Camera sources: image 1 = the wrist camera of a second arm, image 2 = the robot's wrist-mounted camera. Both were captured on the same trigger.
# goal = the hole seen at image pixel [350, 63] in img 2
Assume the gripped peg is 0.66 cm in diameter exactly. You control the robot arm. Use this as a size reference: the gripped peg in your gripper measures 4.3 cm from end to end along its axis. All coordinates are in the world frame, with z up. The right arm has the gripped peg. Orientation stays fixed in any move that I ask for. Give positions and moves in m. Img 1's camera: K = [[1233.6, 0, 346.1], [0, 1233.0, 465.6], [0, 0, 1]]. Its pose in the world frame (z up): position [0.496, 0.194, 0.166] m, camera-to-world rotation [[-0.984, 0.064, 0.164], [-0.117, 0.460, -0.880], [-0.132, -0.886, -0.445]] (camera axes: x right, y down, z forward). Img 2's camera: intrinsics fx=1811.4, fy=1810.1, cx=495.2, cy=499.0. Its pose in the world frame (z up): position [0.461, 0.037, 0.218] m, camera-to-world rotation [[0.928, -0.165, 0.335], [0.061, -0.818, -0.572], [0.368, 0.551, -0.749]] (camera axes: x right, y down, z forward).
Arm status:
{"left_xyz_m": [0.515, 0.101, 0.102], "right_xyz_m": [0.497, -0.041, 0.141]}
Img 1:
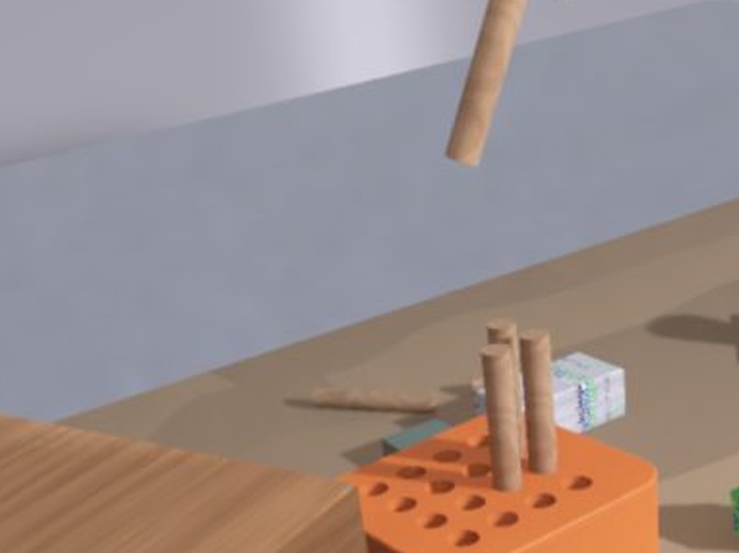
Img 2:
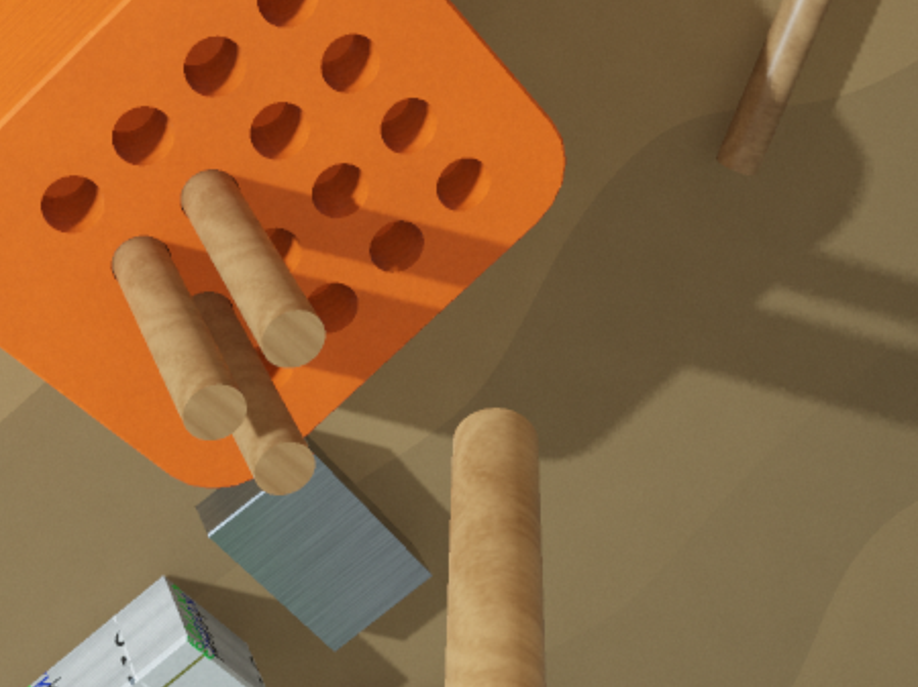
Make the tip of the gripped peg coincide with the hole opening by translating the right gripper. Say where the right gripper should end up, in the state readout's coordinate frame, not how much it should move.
[0.511, -0.042, 0.063]
